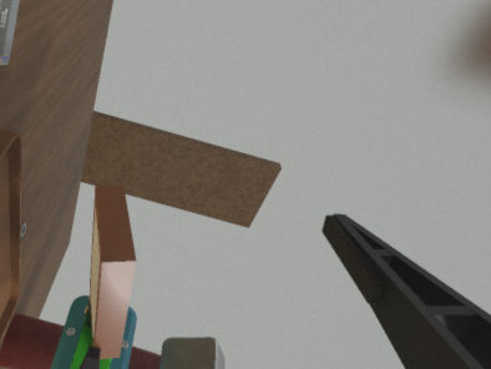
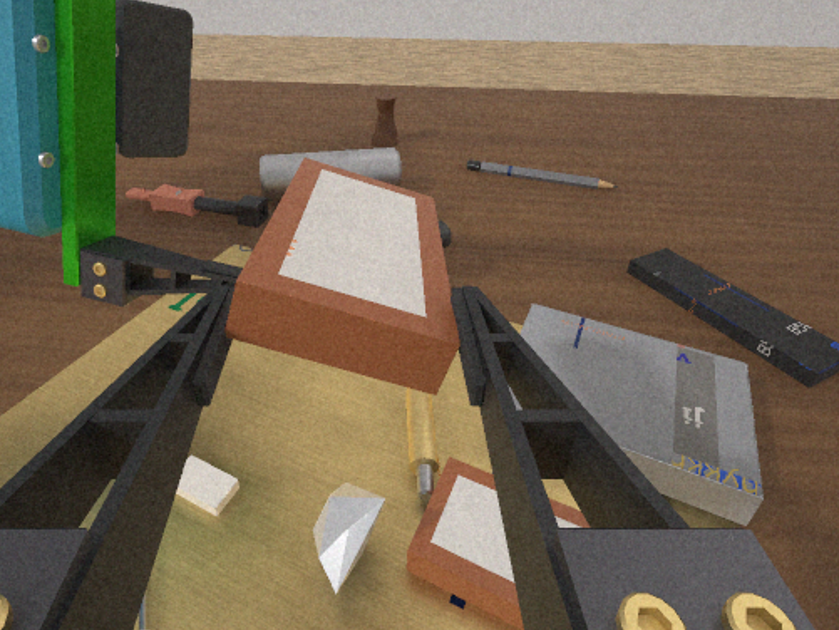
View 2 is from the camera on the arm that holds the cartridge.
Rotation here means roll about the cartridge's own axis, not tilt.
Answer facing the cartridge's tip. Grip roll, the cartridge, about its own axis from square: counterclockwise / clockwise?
Counterclockwise
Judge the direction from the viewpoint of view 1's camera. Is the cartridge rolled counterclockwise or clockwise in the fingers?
Counterclockwise
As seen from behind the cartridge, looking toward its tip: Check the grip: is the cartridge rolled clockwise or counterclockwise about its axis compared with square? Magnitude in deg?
17° clockwise
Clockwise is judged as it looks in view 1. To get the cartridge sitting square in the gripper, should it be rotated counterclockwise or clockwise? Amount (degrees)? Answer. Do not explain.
17° clockwise
